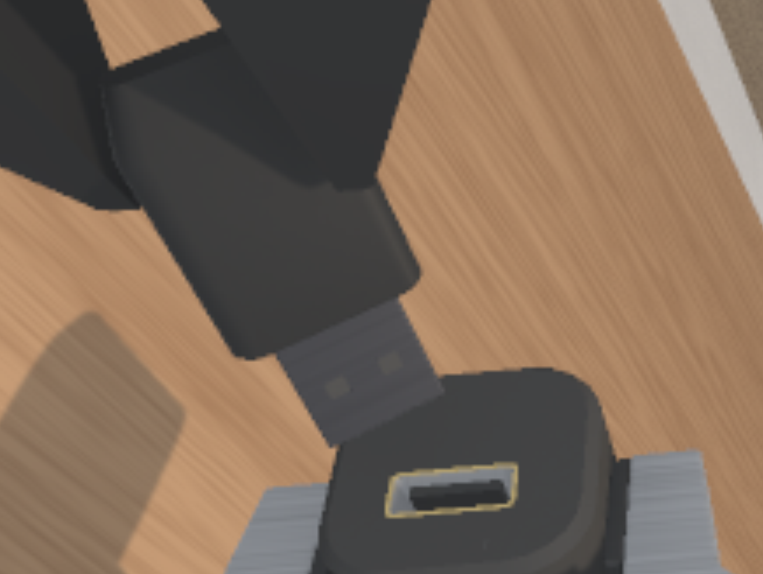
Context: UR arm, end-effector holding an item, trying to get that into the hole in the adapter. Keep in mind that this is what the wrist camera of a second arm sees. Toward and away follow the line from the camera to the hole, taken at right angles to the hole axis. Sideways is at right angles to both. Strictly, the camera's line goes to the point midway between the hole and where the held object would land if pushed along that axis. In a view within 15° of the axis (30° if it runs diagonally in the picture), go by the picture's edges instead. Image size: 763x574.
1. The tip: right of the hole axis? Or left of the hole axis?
Left
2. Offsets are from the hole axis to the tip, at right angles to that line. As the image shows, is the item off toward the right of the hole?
No
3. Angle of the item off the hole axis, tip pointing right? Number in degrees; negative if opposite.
+2
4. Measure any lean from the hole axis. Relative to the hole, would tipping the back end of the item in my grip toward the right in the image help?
Yes
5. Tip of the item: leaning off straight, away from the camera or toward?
Toward
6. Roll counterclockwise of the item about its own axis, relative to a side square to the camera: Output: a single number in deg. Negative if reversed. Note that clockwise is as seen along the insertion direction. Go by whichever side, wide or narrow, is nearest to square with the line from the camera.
+1
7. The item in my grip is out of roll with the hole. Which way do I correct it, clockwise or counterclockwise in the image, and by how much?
Clockwise, by 29°.
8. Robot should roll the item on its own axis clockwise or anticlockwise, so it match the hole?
clockwise
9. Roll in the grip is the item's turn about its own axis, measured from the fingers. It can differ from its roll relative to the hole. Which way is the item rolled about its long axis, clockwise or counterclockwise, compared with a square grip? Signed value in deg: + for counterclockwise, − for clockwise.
+28
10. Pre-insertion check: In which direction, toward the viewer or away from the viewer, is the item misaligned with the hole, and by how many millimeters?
Away from the viewer, 3.5 mm
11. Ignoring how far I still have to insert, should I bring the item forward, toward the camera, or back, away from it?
I should bring it forward.
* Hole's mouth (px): (452, 490)
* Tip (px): (383, 411)
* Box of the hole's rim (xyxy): [388, 466, 514, 514]
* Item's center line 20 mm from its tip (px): (288, 237)
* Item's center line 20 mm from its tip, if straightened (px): (309, 259)
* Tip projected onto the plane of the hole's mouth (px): (415, 479)
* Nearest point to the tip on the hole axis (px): (421, 423)
